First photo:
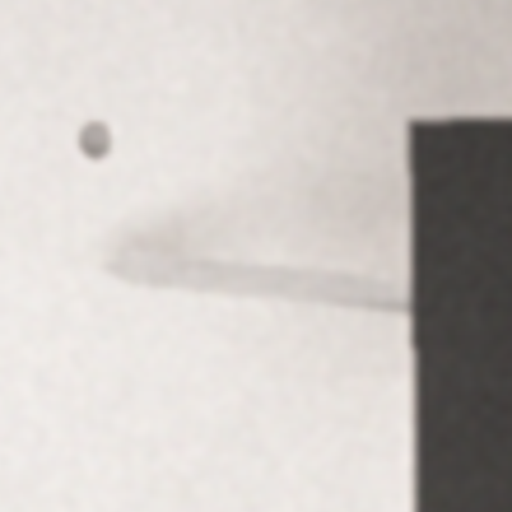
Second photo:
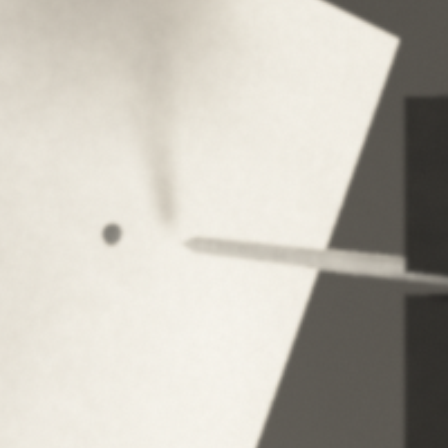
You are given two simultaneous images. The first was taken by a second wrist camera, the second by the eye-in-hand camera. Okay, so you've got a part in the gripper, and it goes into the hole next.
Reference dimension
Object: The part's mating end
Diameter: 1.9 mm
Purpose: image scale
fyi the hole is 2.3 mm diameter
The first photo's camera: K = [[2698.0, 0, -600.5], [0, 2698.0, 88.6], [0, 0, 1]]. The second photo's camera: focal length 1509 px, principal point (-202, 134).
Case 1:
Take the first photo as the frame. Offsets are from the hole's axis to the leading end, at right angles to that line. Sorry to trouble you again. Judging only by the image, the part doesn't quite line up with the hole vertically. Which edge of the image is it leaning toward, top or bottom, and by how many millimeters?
Bottom, 7.1 mm

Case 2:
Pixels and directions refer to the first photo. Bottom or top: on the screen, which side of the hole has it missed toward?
bottom

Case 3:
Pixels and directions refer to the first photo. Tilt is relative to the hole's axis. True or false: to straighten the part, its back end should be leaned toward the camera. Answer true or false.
true

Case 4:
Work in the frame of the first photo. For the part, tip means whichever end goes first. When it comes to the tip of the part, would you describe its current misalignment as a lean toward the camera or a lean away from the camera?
Toward

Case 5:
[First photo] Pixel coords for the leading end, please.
(100, 265)

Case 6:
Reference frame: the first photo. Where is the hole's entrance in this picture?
(97, 140)

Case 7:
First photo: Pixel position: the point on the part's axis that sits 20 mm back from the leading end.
(338, 289)

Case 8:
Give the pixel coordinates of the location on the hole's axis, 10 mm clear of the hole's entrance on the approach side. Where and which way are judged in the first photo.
(194, 143)

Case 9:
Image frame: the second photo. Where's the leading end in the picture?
(181, 243)

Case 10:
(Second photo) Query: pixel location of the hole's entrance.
(112, 233)

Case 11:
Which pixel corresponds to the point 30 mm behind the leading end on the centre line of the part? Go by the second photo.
(394, 267)

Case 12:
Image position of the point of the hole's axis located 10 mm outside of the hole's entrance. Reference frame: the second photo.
(169, 248)

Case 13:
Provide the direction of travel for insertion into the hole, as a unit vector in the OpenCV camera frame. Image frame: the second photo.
[-0.35, -0.08, 0.94]

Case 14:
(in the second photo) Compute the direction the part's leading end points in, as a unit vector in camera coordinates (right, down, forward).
[-0.35, 0.00, 0.94]

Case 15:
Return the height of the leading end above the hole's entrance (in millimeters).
1.7 mm

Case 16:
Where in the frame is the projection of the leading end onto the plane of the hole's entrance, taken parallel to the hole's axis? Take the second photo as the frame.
(172, 240)

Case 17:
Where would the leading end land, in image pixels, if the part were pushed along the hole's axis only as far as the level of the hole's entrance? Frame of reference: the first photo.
(85, 263)
